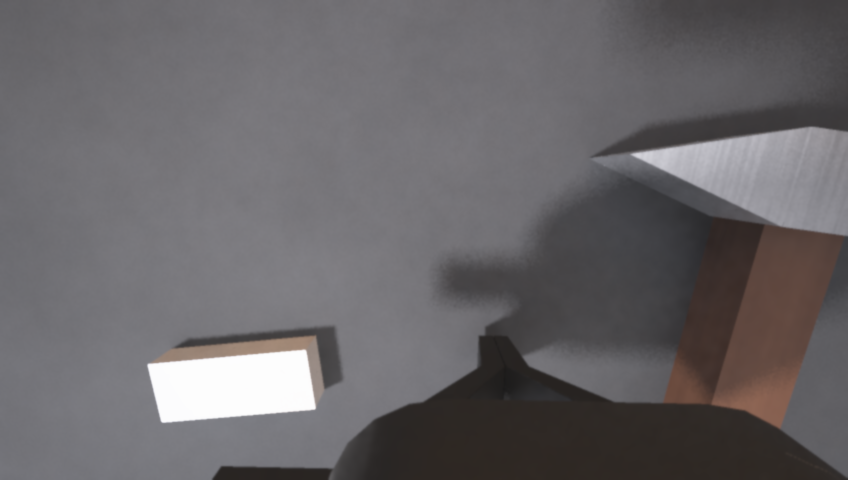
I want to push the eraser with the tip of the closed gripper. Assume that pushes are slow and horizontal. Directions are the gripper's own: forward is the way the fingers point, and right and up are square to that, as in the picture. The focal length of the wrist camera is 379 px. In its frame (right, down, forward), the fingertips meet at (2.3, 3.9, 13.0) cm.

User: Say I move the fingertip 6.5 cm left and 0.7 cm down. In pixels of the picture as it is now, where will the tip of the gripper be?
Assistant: (302, 369)

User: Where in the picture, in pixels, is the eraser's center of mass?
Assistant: (240, 377)

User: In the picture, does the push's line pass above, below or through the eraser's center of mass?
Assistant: Through it

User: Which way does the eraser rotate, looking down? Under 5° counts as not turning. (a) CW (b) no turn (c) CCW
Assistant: b
